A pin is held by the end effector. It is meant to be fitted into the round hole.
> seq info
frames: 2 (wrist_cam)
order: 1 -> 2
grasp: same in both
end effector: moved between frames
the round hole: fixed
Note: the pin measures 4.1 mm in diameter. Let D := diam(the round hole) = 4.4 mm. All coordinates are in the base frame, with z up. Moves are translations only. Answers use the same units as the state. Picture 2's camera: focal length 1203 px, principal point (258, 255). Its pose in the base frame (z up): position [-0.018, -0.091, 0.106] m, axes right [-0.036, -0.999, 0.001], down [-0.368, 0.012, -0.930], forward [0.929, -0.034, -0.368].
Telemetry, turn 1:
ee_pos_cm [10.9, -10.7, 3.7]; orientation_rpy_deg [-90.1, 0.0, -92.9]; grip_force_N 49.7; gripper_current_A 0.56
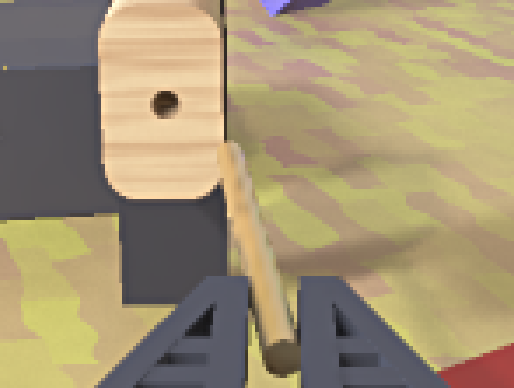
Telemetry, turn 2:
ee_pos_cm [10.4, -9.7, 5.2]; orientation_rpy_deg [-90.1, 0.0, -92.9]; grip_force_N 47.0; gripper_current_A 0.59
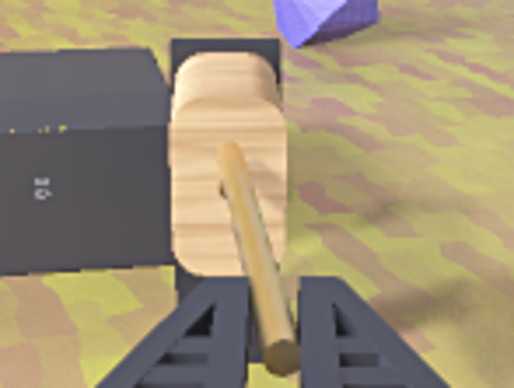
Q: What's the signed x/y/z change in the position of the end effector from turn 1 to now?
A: [-0.5, 1.0, 1.5]
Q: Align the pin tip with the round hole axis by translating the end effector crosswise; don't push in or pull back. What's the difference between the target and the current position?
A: [0.0, 0.0, -0.7]
